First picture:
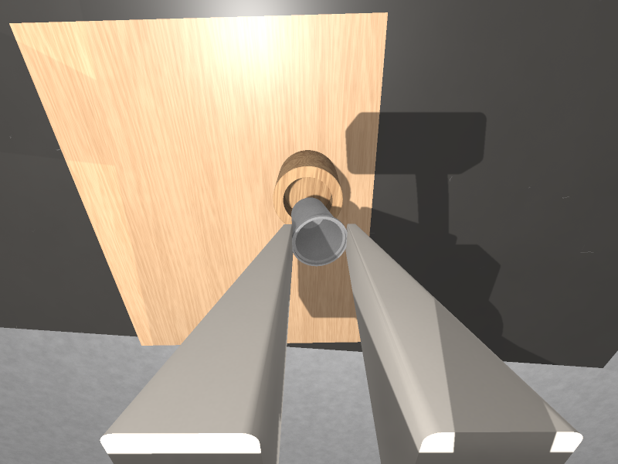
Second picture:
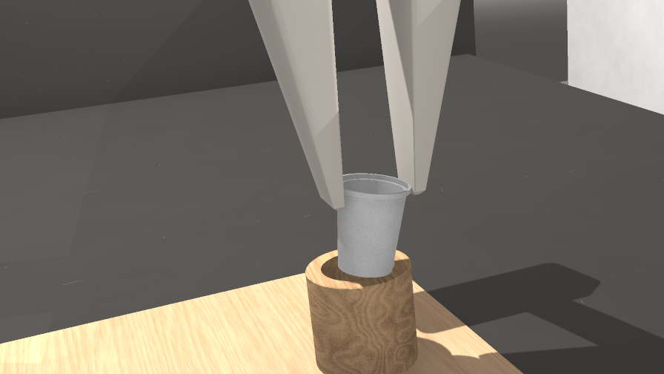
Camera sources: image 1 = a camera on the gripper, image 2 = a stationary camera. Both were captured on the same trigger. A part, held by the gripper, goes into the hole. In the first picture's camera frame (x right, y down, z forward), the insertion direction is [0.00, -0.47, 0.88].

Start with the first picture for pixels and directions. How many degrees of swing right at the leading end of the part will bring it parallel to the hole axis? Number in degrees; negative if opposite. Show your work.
Leading end at (308, 213)
30 mm back along its center line: (317, 236)
If it were straight, that would be at (308, 236)
The difference has a component of 9.3 px right
At about 1.8 px/mm, that's 9.3 / 1.8 = 5.2 mm
Its rear end leans asin(5.2 / 30) = 10° that way, so its leading end points left
Answer: 10
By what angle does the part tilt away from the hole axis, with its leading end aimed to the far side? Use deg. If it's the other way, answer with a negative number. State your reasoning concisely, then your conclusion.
Leading end at (308, 213)
30 mm back along its center line: (317, 236)
If it were straight, that would be at (308, 236)
The difference has a component of 1.0 px to the far side
At about 1.57 px/mm, that's 1.0 / 1.57 = 0.6 mm
Its rear end leans asin(0.6 / 30) = 1° that way, so its leading end points to the near side
Answer: -1
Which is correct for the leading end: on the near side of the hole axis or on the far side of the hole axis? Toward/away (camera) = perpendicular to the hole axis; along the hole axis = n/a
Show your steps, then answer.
The first picture: leading end at (308, 213), hole at (307, 201)
The second picture: leading end at (365, 267), hole at (357, 265)
Let g be the gap along the axis, d the offset away from the first picture's camera, and s the offset to the right in the first picture
s ≈ 0.6 mm
In the first picture it looks 8.2 mm out along the axis: 0.38 g + 0.93 d = 8.2
In the second picture it looks -1.0 mm out along the axis: 0.92 g - 0.37 d + 0.12 s = -1.0
Solving: g = 2.0 mm, d = 8.0 mm
Answer: far side
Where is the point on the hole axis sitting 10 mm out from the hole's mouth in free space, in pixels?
(307, 207)
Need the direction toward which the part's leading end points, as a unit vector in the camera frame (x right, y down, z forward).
[-0.17, -0.48, 0.86]
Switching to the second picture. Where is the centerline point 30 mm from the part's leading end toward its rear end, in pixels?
(371, 197)
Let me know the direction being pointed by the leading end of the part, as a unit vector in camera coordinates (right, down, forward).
[-0.07, 0.96, 0.27]
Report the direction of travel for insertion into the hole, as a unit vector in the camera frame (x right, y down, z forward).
[0.10, 0.95, 0.30]
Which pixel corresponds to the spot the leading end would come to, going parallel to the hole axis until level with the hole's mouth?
(365, 271)
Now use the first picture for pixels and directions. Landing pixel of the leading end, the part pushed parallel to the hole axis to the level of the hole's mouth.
(308, 212)
